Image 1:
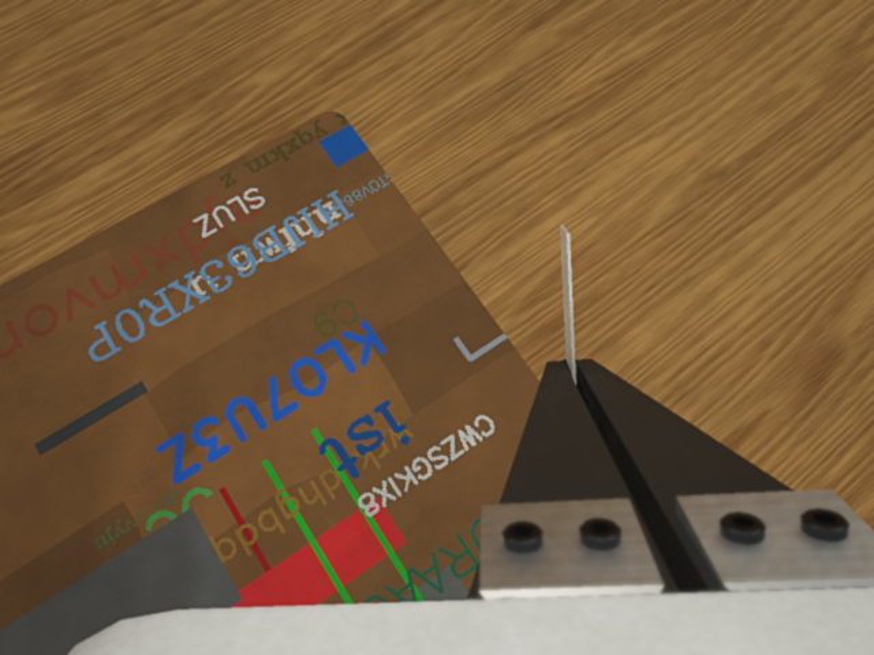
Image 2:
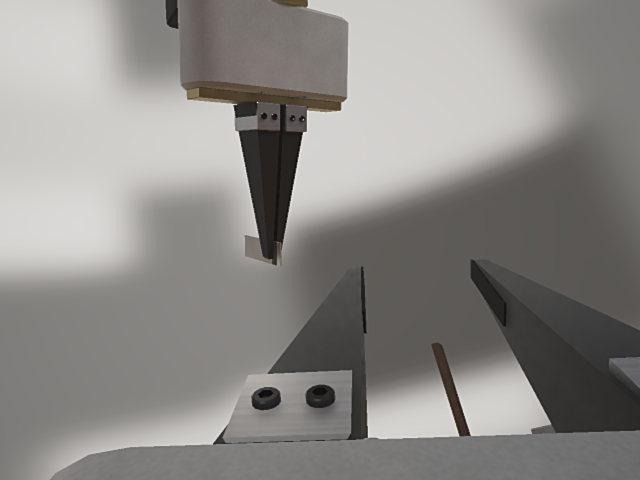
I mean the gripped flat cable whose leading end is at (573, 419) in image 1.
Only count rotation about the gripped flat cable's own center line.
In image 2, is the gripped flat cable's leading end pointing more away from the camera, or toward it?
toward

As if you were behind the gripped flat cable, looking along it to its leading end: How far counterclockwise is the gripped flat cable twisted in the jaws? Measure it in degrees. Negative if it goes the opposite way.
-0.7
